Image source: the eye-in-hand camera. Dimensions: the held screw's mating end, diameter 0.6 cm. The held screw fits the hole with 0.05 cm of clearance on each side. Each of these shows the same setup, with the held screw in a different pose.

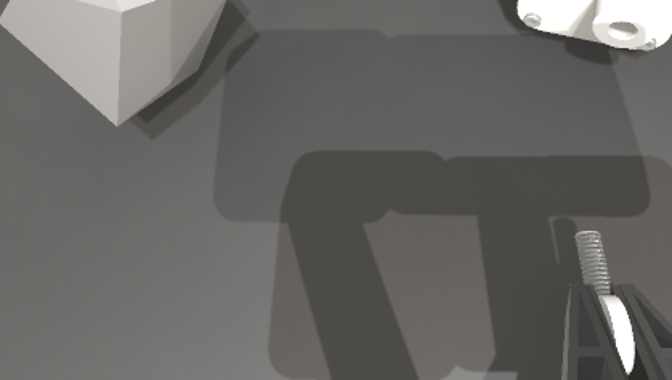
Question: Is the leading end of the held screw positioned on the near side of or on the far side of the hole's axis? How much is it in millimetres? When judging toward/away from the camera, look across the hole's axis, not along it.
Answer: 11.7 mm to the far side
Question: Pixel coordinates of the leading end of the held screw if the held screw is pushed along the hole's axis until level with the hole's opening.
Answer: (604, 54)

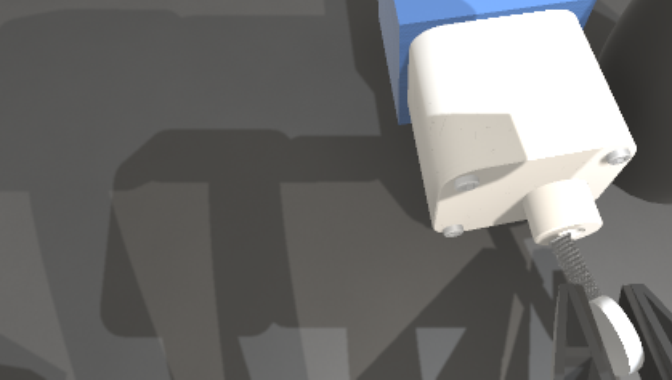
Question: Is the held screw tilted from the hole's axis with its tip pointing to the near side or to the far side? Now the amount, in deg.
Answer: 7 degrees to the near side
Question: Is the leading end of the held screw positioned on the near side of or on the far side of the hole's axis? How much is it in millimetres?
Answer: 2.7 mm to the near side
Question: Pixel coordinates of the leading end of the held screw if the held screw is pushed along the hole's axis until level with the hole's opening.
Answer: (558, 234)

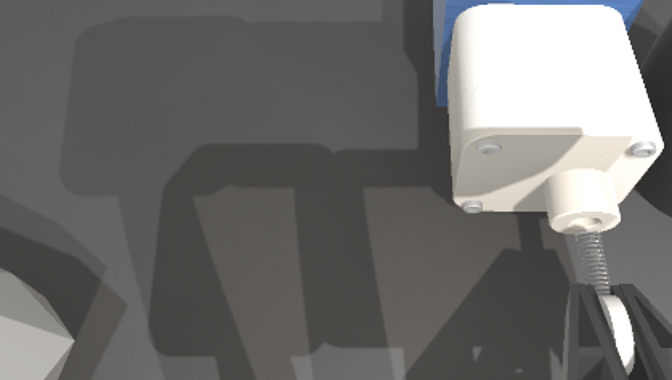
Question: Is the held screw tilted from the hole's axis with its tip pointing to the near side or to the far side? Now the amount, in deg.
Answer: 0 degrees
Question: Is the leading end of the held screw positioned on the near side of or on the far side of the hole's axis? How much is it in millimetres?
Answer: 0.0 mm
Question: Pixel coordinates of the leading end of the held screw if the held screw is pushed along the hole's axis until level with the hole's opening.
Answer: (584, 223)

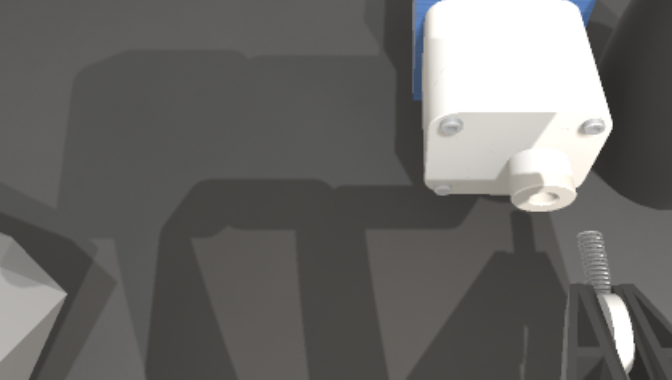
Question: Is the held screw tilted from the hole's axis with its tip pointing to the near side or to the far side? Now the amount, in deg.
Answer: 1 degree to the far side
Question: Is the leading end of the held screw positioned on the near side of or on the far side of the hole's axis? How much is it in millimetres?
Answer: 2.7 mm to the near side
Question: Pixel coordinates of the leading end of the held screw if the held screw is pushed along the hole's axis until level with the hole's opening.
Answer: (579, 190)

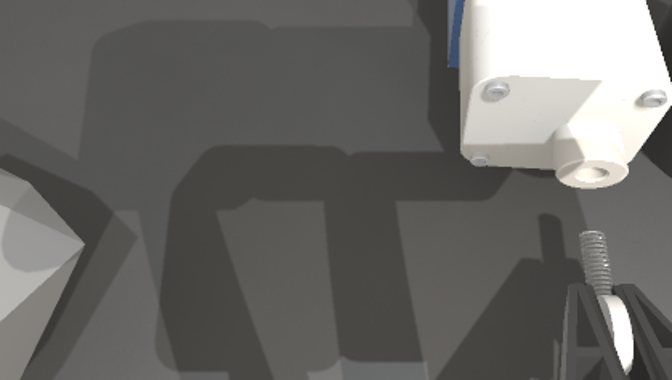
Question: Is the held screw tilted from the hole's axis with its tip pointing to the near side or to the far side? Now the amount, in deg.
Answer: 0 degrees
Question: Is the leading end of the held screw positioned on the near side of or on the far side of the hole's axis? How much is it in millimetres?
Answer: 8.0 mm to the far side
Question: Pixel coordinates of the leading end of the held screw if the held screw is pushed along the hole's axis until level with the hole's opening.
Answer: (584, 189)

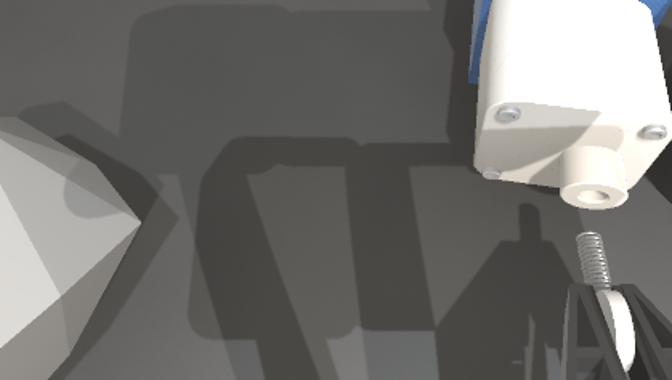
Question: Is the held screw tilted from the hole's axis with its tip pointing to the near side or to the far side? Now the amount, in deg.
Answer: 7 degrees to the far side
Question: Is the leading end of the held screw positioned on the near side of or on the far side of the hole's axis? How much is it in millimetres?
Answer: 4.3 mm to the near side
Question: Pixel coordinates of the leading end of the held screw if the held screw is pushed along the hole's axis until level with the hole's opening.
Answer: (584, 189)

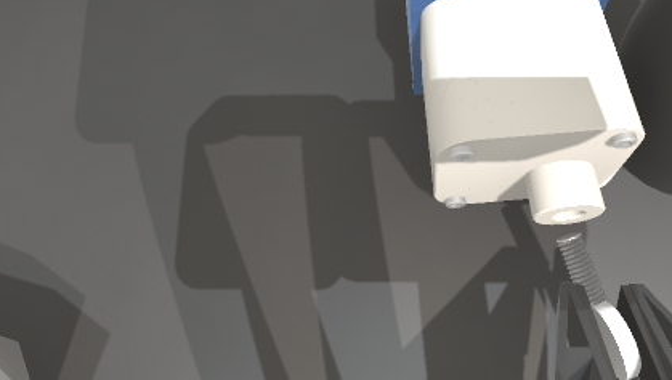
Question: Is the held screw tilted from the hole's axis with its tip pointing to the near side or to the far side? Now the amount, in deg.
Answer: 19 degrees to the near side
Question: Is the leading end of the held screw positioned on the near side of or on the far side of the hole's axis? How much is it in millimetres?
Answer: 0.2 mm to the far side
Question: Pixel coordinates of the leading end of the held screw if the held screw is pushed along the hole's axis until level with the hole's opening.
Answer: (563, 216)

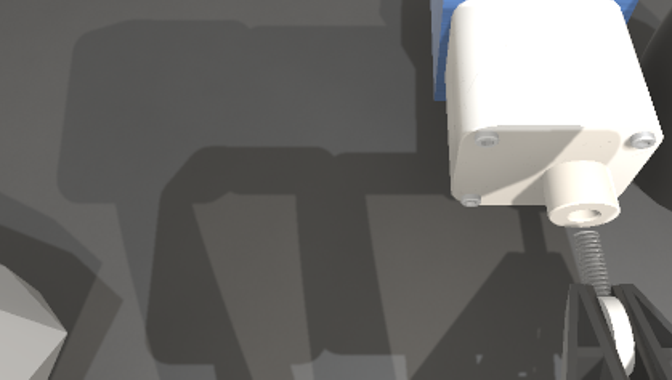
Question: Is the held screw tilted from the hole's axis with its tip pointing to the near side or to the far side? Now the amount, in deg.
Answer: 2 degrees to the near side
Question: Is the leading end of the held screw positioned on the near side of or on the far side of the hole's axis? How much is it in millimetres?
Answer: 1.8 mm to the far side
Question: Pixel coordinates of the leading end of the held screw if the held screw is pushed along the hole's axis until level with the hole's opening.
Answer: (582, 218)
